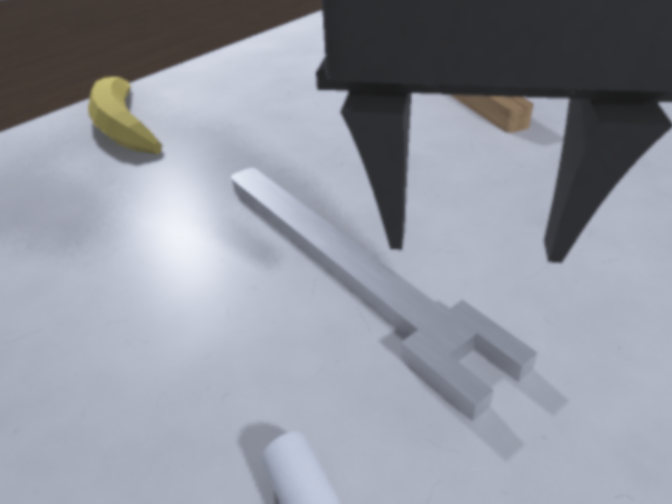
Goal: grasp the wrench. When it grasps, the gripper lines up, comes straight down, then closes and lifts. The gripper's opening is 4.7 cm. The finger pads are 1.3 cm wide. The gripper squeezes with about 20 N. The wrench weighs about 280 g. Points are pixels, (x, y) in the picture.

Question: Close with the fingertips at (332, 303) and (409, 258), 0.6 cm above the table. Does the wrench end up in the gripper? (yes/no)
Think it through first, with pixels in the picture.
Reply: Way in: clear.
The fingers overlap it by 0.4 cm from their tips.
Width at the pads: 1.5 cm
Once gripped, the pads press on it head-on.
Weight: about 280 g
Center of mass: (353, 266), 1.4 cm horizontally from the middle of where it's gripped
The pads can hold that.
Answer: yes
